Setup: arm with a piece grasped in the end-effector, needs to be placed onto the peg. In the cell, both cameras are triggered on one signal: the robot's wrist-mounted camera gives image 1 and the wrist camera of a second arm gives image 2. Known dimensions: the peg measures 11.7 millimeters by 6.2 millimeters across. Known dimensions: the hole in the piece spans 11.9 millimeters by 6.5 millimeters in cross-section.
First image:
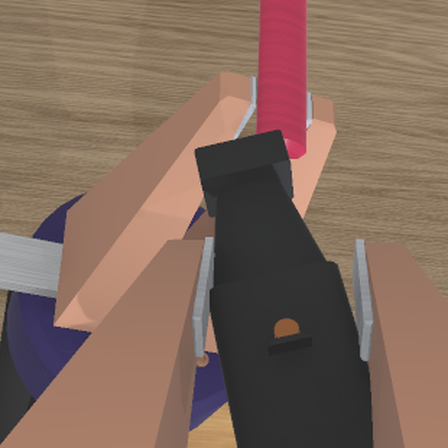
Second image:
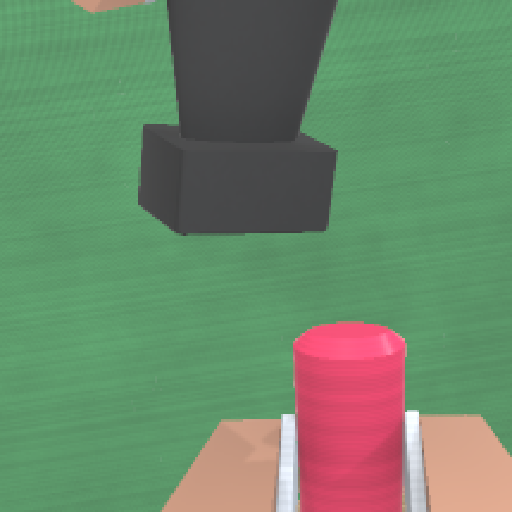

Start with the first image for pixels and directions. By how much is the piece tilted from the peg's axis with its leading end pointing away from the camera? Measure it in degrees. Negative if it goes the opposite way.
8

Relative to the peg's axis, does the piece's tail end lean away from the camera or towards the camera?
Towards

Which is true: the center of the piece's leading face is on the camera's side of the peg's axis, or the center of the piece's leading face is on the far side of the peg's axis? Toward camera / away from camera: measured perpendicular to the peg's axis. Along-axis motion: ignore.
Camera's side

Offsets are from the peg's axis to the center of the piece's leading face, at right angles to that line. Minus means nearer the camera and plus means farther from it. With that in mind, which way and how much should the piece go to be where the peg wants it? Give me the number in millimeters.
+11.5 mm

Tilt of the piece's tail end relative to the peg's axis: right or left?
Right

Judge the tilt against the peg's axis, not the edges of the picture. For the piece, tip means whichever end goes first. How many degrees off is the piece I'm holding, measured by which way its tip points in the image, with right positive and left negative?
-13°

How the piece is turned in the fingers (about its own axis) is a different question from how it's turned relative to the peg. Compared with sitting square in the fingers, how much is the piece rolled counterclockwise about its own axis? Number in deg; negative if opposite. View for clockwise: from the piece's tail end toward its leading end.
5

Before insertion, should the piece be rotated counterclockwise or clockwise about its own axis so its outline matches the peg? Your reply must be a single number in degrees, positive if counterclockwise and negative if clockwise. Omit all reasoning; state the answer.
-29

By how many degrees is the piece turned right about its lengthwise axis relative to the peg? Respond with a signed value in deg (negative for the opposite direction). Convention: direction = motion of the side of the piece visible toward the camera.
-29

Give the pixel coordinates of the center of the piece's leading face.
(240, 158)

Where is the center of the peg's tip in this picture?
(281, 153)

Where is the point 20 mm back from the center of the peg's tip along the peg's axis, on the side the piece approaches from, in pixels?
(279, 236)

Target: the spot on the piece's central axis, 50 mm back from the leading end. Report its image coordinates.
(297, 383)

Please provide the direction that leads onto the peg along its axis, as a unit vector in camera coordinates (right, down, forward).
[0.04, -0.93, 0.37]

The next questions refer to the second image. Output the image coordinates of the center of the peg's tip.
(348, 330)

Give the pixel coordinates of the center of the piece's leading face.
(231, 218)

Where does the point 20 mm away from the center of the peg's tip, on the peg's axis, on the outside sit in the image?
(346, 143)

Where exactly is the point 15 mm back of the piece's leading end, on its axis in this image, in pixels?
(246, 66)

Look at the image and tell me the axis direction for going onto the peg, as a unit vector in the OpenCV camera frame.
[0.06, 0.76, 0.65]

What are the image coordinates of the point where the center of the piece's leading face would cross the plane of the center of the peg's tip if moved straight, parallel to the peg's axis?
(237, 297)

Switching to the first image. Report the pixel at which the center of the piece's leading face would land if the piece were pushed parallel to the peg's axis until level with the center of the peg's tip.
(241, 119)
